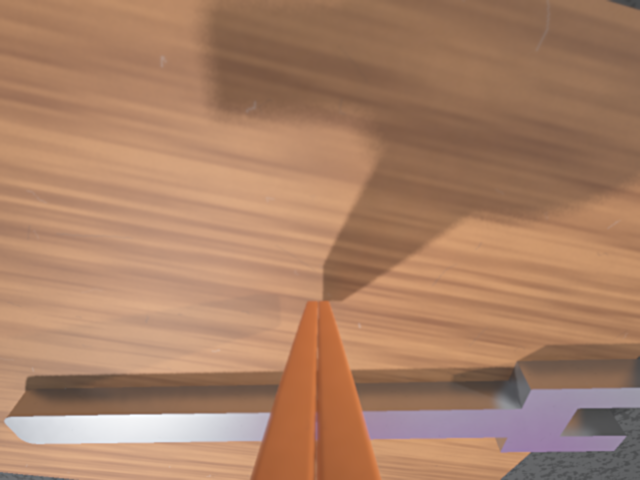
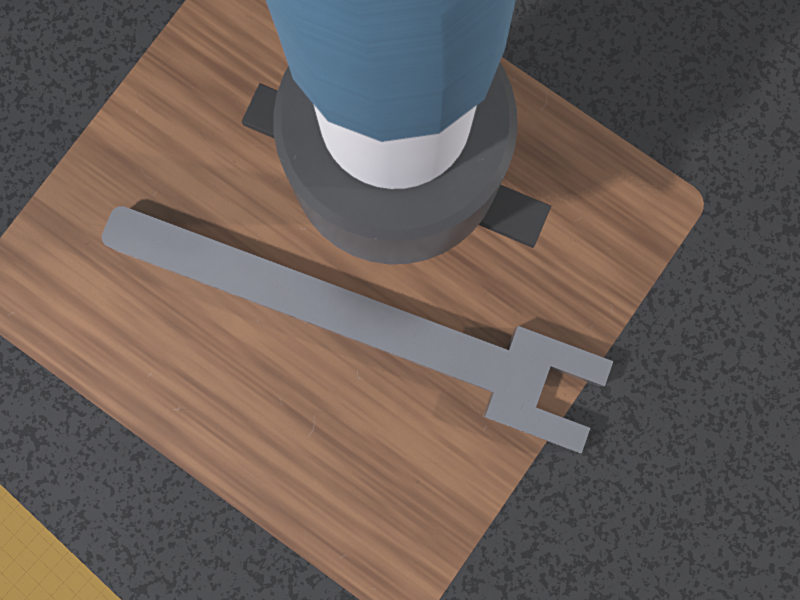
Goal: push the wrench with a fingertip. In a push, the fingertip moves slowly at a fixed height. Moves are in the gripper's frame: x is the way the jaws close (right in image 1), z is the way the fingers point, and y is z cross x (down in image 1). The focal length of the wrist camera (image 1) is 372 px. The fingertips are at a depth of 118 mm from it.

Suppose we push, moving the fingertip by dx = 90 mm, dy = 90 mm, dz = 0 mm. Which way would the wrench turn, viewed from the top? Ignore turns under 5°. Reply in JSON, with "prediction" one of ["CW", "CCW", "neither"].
{"prediction": "CW"}
